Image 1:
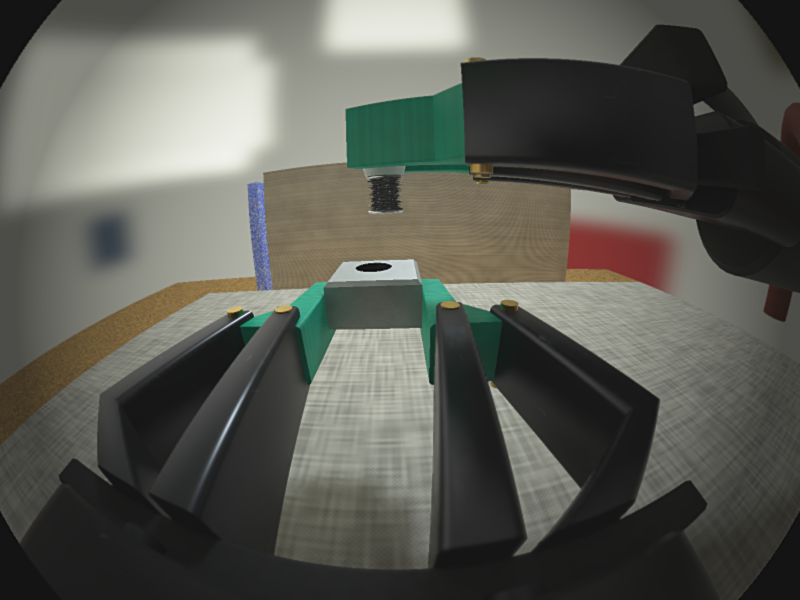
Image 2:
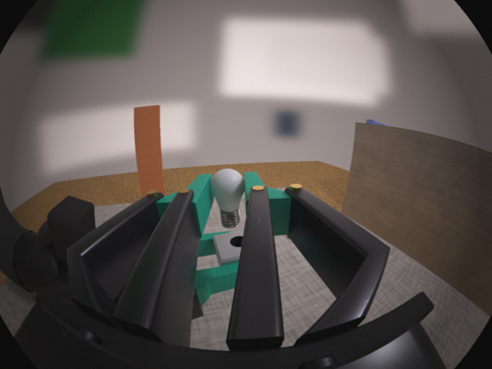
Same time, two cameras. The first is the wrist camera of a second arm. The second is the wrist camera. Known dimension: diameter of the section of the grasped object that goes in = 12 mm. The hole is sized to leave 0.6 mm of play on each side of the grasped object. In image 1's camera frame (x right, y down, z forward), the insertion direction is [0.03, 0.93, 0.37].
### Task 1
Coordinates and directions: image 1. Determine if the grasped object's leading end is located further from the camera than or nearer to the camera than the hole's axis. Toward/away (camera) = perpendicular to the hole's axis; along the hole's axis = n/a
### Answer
Nearer
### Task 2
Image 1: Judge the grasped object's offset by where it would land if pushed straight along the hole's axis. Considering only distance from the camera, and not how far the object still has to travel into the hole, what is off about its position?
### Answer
It is too close to the camera
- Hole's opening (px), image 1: [373, 267]
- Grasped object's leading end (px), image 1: [386, 212]
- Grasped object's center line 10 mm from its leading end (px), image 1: [384, 182]
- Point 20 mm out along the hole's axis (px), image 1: [370, 211]
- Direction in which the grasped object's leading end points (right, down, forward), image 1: [0.04, 0.93, 0.36]
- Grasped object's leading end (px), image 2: [230, 223]
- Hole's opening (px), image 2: [239, 241]
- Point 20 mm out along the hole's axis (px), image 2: [237, 217]
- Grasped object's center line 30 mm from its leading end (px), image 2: [226, 177]
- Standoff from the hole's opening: 19.7 mm
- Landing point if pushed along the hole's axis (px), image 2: [233, 247]
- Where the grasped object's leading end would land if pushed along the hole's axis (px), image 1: [388, 271]
